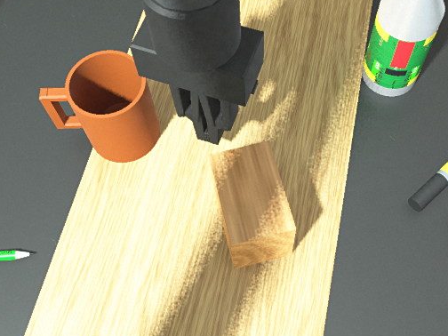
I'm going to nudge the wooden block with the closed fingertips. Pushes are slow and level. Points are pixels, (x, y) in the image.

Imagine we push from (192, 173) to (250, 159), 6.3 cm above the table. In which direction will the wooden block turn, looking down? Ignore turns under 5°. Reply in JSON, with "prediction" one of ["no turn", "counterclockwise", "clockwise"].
{"prediction": "clockwise"}
